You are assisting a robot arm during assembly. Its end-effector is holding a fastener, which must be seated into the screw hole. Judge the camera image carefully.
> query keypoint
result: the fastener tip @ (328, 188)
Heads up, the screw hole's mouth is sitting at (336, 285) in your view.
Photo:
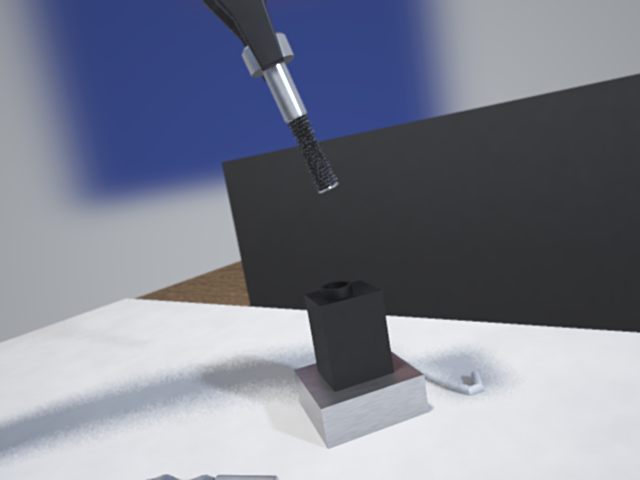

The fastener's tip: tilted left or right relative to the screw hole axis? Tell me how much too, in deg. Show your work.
Tip at (328, 188)
50 mm back along its center line: (297, 119)
If it were straight, that would be at (316, 114)
The difference has a component of 20.1 px left
At about 1.5 px/mm, that's 20.1 / 1.5 = 13.4 mm
Its back end leans asin(13.4 / 50) = 16° that way, so its tip points right
So: right, 16 degrees
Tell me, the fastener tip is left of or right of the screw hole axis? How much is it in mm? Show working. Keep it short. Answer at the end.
Tip at (328, 188), screw hole at (336, 285)
Gap along the axis ≈ 68.4 mm
Pushed straight in, it lands at (344, 283)
Its miss has a component of 8.1 px right
Scale that way ≈ 1.4 px/mm
Offset = 8.1 / 1.4 = 5.8 mm
So: right, 5.8 mm
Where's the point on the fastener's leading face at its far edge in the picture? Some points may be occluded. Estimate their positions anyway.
(328, 187)
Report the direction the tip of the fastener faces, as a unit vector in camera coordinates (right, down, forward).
[0.42, 0.88, 0.20]
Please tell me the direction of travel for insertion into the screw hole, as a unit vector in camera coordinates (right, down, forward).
[0.16, 0.97, 0.18]
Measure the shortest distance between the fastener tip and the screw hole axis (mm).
5.8 mm
